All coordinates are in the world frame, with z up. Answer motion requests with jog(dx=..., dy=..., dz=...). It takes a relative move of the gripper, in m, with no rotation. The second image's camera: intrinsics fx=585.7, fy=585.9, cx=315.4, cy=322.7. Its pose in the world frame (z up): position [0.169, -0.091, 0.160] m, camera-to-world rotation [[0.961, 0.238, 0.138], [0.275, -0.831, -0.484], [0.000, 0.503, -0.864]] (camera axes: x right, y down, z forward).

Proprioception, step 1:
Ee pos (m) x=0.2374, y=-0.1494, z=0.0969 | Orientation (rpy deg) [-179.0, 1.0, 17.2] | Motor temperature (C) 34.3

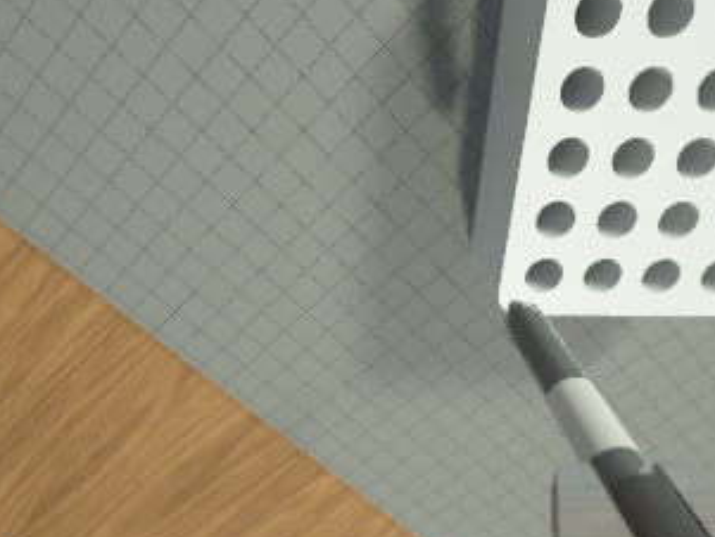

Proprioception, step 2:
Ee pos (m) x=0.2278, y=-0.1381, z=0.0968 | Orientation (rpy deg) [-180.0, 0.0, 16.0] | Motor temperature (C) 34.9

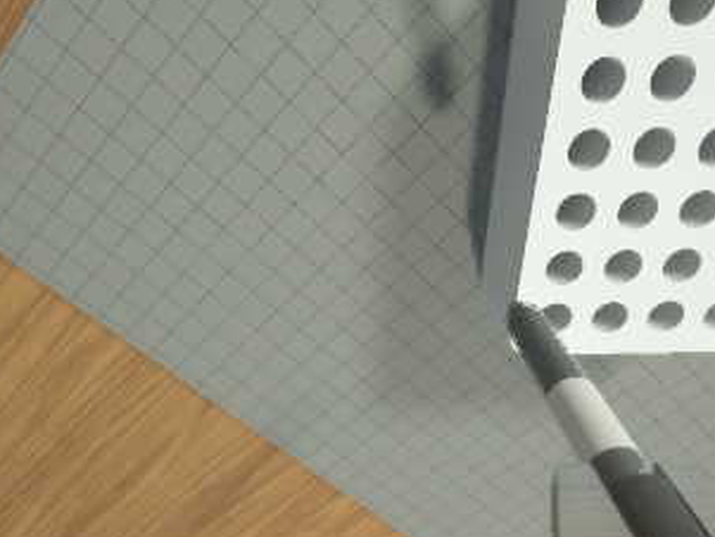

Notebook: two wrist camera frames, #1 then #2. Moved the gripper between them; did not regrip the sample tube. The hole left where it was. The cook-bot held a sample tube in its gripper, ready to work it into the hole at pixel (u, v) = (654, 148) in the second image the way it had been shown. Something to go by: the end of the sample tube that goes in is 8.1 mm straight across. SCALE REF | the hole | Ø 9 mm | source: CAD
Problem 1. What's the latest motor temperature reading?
34.9 C

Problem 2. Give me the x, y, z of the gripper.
x=0.2278, y=-0.1381, z=0.0968

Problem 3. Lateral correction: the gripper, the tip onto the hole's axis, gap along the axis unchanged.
jog(dx=0.0193, dy=0.0375, dz=0.0000)

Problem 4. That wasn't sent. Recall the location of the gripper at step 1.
x=0.2374, y=-0.1494, z=0.0969
